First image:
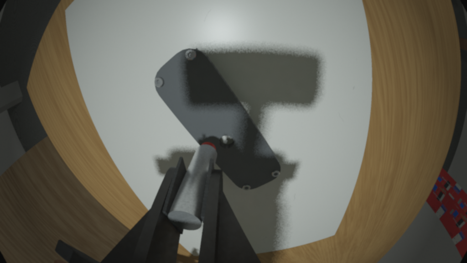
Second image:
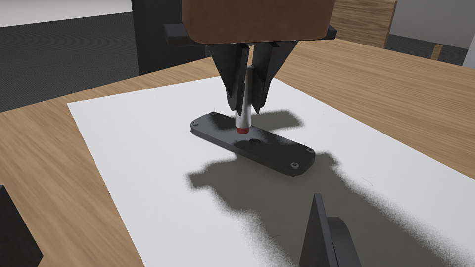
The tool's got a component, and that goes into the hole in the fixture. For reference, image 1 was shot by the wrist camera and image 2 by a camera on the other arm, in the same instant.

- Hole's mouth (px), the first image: (226, 142)
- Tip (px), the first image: (208, 148)
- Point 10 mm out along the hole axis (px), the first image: (225, 151)
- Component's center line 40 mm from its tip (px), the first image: (188, 207)
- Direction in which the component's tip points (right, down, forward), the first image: [0.04, -0.41, 0.91]
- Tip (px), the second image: (242, 131)
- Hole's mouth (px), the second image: (254, 141)
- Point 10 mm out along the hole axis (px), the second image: (255, 129)
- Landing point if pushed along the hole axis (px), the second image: (242, 142)
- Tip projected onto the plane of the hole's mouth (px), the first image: (210, 140)
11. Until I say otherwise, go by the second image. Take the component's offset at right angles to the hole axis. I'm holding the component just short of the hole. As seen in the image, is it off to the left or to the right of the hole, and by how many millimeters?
To the left, 9 mm
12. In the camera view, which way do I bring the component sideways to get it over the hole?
To the right
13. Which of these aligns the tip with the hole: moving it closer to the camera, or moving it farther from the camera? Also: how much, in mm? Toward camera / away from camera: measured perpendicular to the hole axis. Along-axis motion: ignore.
Farther, 3 mm
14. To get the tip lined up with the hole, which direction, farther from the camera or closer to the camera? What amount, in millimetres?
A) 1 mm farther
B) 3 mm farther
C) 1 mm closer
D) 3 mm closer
B
